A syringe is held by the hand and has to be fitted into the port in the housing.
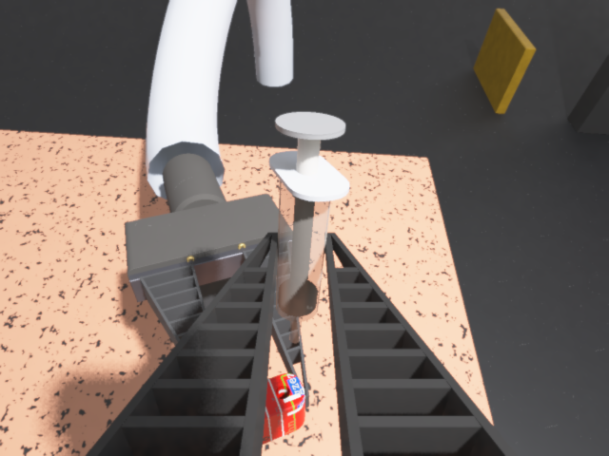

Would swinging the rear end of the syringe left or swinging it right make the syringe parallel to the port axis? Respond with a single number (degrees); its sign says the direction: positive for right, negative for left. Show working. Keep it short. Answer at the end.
Tip at (294, 339)
50 mm back along its center line: (301, 241)
If it were straight, that would be at (290, 242)
The difference has a component of 11.7 px right
At about 2.91 px/mm, that's 11.7 / 2.91 = 4.0 mm
Its rear end leans asin(4.0 / 50) = 5° that way, so its tip points left
Final answer: -5

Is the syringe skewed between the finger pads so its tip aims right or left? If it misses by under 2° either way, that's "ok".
Left

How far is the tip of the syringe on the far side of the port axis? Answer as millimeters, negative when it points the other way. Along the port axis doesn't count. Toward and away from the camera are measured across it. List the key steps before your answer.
Tip at (294, 339), port at (283, 392)
Gap along the axis ≈ 28.3 mm
Pushed straight in, it lands at (296, 380)
Its miss has a component of 10.1 px away from the camera
Scale that way ≈ 1.99 px/mm
Offset = 10.1 / 1.99 = 5.1 mm
Final answer: 5.1

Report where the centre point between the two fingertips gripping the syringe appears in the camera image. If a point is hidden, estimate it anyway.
(301, 237)

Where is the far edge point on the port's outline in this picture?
(282, 385)
